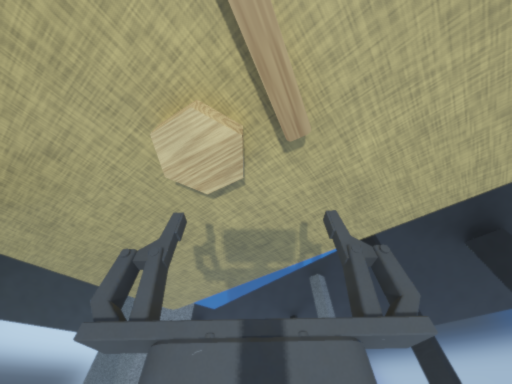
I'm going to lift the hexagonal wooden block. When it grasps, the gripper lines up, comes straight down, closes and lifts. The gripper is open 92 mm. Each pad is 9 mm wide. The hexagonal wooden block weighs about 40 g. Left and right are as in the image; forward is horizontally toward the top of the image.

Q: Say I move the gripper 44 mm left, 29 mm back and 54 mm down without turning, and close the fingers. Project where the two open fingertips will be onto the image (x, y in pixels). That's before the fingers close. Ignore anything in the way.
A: (161, 195) and (256, 194)

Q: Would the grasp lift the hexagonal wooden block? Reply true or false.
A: false
